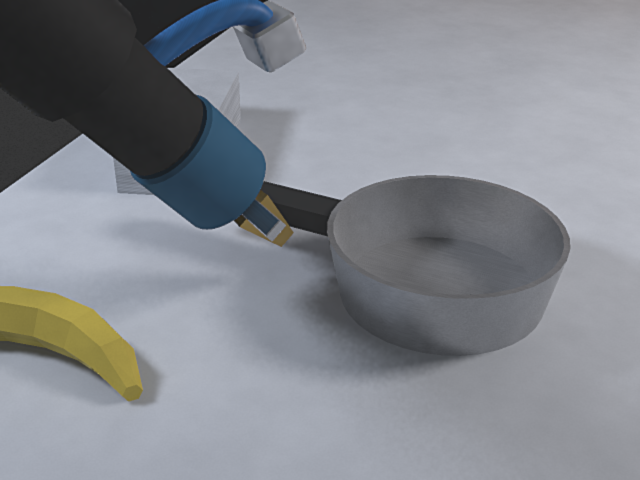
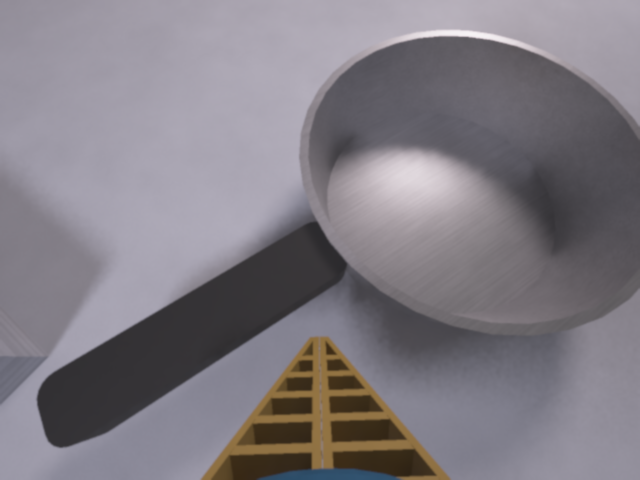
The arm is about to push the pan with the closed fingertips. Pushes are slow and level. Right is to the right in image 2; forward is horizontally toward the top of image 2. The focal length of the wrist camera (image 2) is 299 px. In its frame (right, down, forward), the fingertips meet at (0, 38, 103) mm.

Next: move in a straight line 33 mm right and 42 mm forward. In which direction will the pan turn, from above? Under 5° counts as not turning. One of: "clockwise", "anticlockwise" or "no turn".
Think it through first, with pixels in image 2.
The push goes from (319, 350) to (402, 237).
In image 2, it goes mostly up.
The center of mass is at (435, 195). Projected to the push's height, it's at (446, 180).
The push's line passes through the center of mass.
Pushing up, through the center of mass, slides it with almost no turn.
Answer: no turn

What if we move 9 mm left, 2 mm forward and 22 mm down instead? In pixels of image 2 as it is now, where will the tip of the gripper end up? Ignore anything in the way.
(297, 345)

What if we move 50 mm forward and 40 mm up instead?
(319, 158)

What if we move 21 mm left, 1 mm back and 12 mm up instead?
(251, 353)
